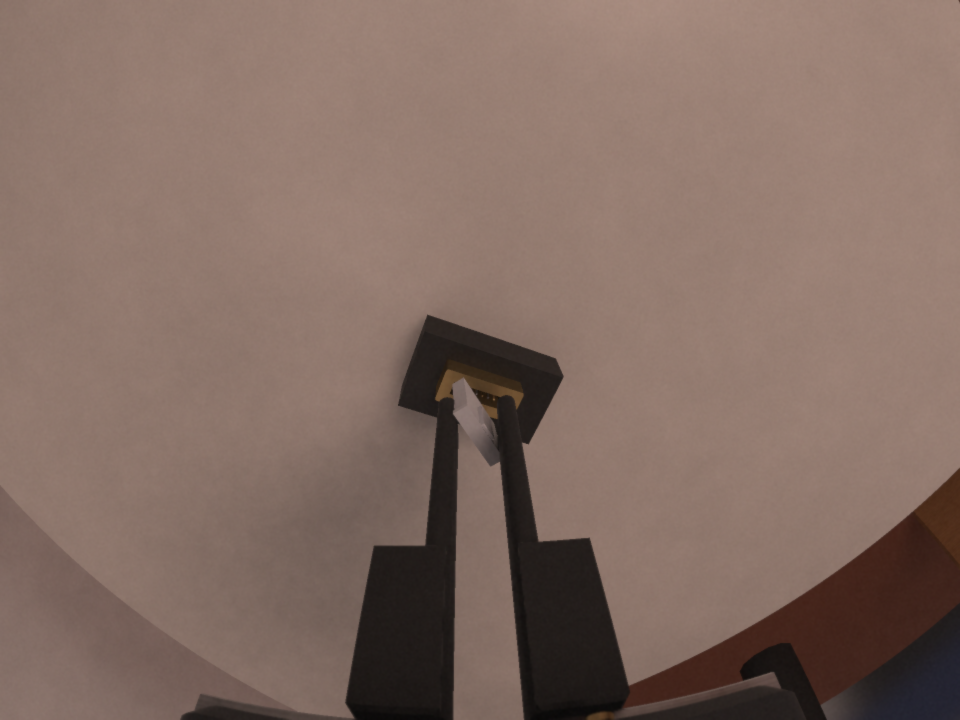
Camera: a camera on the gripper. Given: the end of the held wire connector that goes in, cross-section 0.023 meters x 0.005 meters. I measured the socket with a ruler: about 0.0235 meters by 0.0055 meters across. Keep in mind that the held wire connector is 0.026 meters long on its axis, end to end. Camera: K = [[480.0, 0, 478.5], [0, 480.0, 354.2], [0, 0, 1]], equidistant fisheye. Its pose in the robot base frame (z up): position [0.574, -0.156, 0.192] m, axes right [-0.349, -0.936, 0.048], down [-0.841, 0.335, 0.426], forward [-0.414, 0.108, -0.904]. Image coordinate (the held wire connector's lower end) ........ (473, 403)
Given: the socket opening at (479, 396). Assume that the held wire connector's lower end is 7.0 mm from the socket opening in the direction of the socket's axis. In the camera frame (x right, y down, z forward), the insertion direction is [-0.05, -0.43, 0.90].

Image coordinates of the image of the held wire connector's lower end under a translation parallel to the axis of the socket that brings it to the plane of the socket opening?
(472, 394)
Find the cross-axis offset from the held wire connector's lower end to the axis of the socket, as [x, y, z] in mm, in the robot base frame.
[-1.9, -2.1, 0.0]
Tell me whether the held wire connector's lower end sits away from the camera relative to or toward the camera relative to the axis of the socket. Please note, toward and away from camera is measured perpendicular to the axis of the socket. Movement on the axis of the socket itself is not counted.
Toward
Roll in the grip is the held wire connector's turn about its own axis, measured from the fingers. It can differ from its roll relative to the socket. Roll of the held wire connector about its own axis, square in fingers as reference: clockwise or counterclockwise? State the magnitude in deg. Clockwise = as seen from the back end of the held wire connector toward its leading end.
Counterclockwise, 29°
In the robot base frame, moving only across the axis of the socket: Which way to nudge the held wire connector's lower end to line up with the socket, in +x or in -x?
-x
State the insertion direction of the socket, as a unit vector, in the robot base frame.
[0.00, 0.00, -1.00]
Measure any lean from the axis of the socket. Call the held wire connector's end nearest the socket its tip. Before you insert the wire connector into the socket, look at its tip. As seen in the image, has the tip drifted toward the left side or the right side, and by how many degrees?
The left side, 2 degrees
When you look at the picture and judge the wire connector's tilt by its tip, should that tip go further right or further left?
The tip should go further right.
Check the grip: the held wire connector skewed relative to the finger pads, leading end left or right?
Left
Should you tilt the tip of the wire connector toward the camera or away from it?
toward
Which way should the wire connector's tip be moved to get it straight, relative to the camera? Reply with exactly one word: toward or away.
toward
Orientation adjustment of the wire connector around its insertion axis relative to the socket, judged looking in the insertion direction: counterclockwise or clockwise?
counterclockwise
